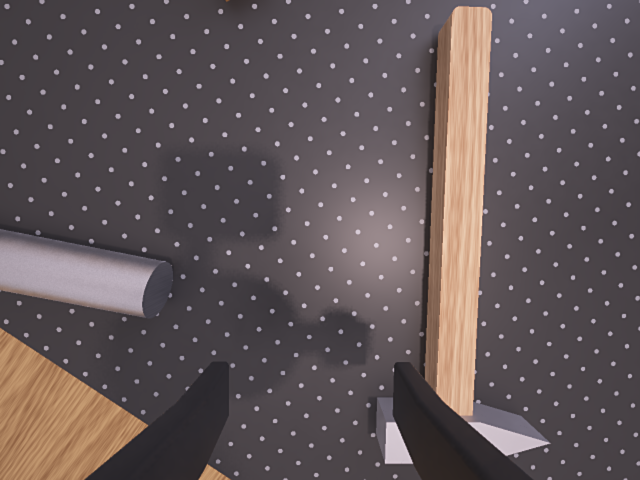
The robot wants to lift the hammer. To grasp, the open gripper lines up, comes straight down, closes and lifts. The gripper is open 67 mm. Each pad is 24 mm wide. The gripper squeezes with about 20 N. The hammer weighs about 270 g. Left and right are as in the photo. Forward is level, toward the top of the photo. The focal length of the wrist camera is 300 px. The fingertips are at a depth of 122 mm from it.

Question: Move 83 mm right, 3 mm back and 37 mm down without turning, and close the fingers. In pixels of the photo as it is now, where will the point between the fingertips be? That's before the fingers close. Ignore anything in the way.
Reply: [465, 354]

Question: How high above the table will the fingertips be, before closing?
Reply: 7 mm

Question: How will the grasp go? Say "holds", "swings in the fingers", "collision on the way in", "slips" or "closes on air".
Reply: holds
